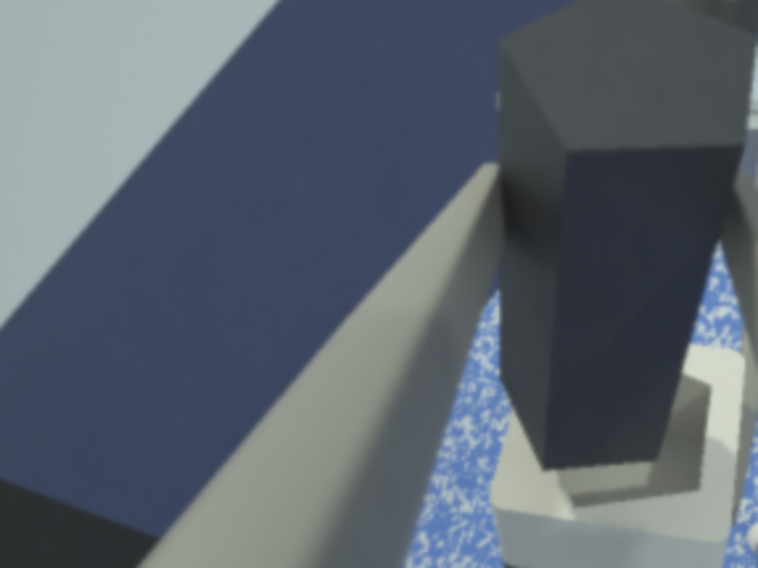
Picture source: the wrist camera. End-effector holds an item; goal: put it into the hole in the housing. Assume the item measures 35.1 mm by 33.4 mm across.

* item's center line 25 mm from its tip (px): [601, 323]
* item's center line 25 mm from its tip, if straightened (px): [588, 317]
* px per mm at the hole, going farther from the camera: 4.3
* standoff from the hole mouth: 10.9 mm
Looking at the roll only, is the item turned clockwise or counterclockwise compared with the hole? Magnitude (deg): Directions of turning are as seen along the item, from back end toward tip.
0.3° clockwise
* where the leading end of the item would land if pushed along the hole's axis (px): [591, 425]
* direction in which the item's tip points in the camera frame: [-0.10, 0.65, 0.76]
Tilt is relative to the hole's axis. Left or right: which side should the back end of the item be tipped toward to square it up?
Left
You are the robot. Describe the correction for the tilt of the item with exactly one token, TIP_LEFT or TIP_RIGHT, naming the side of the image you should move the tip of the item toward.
TIP_RIGHT
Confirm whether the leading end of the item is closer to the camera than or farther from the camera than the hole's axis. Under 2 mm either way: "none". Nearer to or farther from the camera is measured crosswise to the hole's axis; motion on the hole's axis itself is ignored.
none
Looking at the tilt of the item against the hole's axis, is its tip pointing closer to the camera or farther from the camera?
farther
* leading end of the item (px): [590, 396]
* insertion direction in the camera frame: [-0.01, 0.68, 0.73]
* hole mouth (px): [624, 423]
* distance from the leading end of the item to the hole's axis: 6.8 mm
